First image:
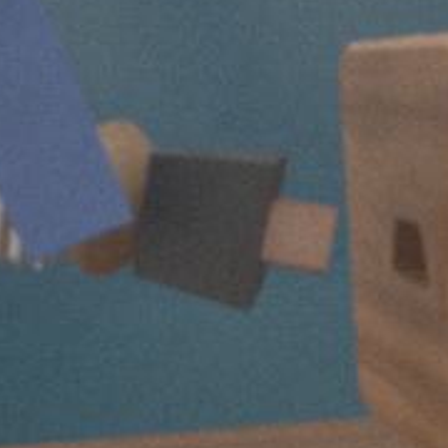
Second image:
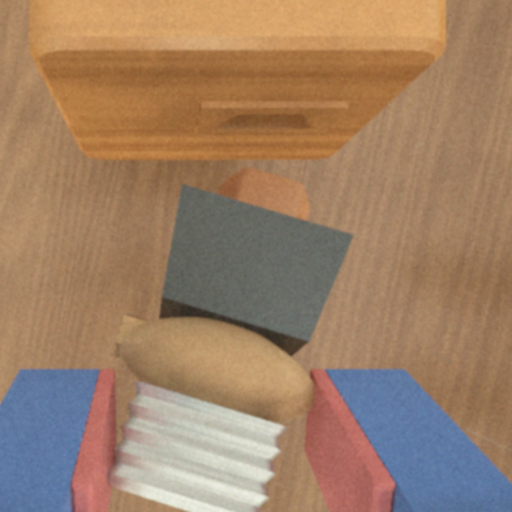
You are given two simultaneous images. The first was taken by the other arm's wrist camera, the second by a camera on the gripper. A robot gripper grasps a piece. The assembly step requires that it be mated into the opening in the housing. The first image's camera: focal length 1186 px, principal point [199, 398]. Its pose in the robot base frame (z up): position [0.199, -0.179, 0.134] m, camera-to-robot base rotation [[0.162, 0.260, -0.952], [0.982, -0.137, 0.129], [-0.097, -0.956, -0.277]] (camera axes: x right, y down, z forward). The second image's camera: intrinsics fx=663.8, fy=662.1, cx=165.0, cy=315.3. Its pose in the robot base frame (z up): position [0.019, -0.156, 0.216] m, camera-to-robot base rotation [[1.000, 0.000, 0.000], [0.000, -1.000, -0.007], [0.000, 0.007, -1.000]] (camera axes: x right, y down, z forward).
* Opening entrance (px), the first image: [408, 250]
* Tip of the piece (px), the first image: [331, 239]
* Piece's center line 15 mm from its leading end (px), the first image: [228, 220]
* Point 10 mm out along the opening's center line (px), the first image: [341, 259]
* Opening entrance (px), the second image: [266, 121]
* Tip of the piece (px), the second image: [270, 185]
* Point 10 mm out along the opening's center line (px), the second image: [266, 181]
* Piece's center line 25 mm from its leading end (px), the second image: [229, 326]
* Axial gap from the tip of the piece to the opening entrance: 11 mm
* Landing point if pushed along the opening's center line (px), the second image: [270, 116]
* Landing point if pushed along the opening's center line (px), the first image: [407, 230]

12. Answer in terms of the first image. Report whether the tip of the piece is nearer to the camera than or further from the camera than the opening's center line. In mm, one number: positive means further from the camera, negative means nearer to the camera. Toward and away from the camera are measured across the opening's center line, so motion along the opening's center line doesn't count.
-1

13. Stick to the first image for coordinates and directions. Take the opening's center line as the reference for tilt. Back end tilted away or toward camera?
away

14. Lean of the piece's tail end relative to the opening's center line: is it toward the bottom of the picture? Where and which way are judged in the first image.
No

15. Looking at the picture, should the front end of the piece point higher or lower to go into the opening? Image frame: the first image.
higher

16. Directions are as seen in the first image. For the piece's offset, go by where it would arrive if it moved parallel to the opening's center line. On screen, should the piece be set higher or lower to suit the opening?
lower

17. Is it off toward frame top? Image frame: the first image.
Yes
